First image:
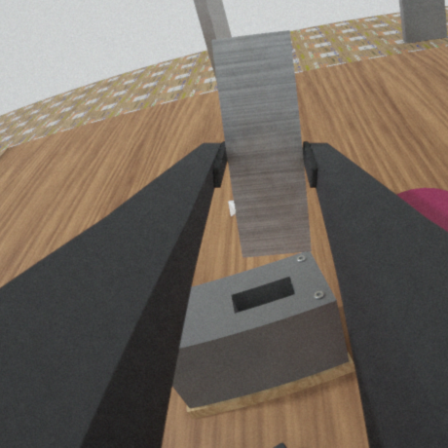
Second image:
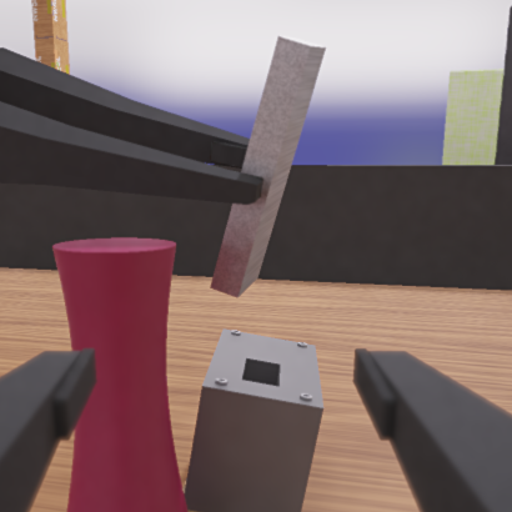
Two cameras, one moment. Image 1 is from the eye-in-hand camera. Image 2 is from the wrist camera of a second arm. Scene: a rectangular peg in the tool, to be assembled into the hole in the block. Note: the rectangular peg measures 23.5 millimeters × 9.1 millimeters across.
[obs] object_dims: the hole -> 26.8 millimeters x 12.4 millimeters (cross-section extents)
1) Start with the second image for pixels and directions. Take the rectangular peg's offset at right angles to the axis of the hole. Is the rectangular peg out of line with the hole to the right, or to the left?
left

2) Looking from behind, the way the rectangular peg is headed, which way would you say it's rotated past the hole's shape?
Clockwise.

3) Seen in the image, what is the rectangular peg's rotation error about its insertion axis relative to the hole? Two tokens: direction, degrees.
clockwise 11

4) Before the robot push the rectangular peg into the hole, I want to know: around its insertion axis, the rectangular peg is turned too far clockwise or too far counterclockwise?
Too far clockwise

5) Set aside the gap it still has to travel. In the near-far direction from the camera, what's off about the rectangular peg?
It's too near the camera.

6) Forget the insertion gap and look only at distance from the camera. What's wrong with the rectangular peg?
Too close to the camera.

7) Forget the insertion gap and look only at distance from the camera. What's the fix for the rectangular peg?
Move it away from the camera.

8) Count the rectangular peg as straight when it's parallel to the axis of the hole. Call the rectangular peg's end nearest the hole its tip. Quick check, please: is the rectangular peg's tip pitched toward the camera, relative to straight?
No

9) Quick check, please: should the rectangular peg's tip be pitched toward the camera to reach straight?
Yes

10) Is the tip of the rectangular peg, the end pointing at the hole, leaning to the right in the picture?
No

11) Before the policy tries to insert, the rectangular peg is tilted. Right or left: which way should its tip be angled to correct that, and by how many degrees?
Right, 6 degrees

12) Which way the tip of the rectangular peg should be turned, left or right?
It should be turned to the right.
